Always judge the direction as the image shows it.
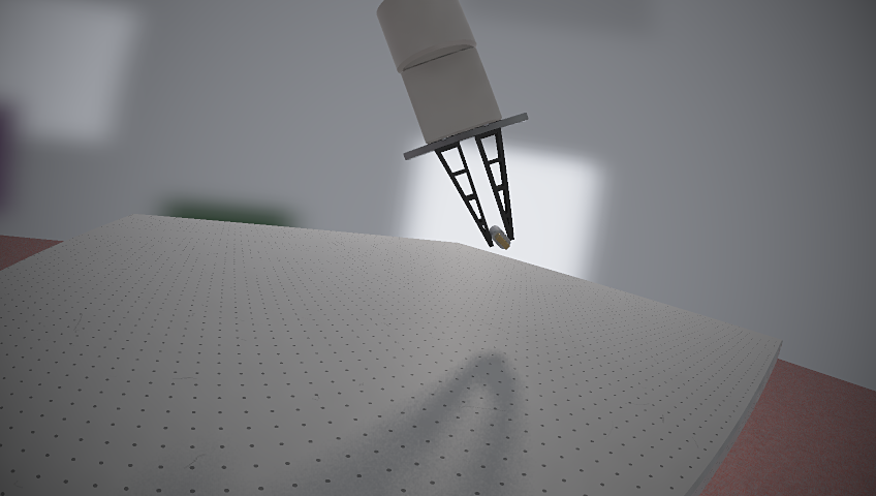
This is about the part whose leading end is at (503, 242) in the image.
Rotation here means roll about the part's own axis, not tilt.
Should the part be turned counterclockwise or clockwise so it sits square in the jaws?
clockwise
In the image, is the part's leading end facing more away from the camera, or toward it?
toward
